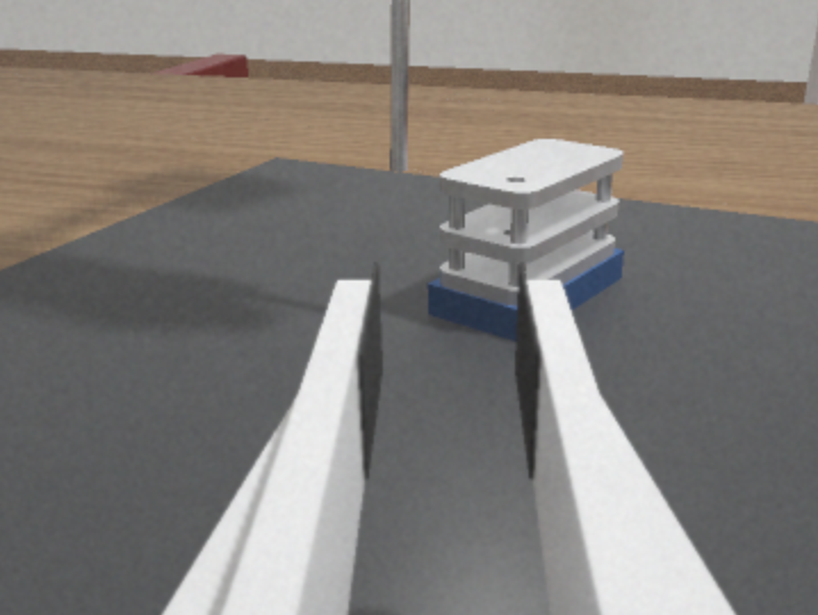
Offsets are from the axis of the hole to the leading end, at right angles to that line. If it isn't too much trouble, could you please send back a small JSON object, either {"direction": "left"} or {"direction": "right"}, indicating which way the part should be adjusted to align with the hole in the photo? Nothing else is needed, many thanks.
{"direction": "right"}
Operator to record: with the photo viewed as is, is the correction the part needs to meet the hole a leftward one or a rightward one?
Rightward
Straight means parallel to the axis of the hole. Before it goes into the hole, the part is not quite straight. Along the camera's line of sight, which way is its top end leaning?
Away from the camera
